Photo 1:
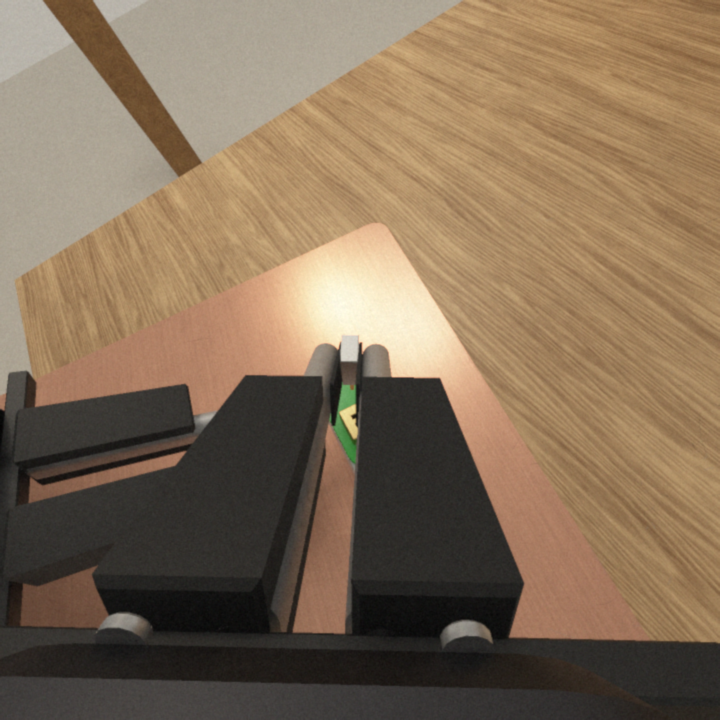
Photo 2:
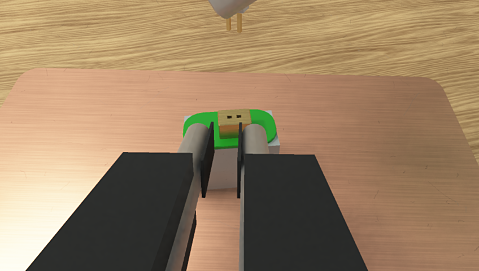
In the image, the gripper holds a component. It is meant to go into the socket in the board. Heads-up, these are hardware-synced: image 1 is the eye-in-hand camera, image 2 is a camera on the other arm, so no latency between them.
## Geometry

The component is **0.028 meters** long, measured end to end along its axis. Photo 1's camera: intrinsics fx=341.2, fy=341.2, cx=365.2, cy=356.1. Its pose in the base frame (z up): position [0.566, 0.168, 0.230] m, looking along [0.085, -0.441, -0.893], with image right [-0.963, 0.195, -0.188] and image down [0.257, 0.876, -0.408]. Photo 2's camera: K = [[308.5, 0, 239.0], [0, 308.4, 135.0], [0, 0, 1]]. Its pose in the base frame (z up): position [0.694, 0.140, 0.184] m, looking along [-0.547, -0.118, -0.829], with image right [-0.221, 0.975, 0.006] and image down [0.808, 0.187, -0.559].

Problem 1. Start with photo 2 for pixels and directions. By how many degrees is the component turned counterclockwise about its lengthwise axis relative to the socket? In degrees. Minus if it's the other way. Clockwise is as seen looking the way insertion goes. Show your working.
Across its tip, its midline runs from [227, 29] to [241, 32]
Matched to the socket, that would run from [226, 31] to [241, 30]
So it's rolled about 30° clockwise
So: -30
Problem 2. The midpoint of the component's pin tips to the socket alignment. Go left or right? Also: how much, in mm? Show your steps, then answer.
Tip at [234, 30], socket at [234, 116]
Gap along the axis ≈ 48.6 mm
Pushed straight in, it lands at [236, 116]
Its miss has a component of 2.0 px right
Scale that way ≈ 1.85 px/mm
Offset = 2.0 / 1.85 = 1.1 mm
So: Left, 1.1 mm
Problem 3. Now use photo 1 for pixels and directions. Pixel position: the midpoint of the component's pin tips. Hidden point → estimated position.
[352, 382]
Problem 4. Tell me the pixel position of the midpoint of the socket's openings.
[356, 420]
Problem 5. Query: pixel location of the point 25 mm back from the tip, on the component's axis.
[349, 351]
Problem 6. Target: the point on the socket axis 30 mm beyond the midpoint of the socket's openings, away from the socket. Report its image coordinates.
[354, 398]
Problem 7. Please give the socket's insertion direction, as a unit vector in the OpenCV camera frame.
[0.00, 0.51, 0.86]
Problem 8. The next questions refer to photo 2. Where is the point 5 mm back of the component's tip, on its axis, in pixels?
[233, 19]
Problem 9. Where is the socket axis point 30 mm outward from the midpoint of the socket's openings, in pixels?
[232, 67]
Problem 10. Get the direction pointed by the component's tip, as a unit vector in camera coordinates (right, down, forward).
[0.01, 0.72, 0.69]
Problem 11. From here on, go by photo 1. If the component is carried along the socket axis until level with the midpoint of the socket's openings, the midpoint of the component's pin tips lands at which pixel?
[355, 422]
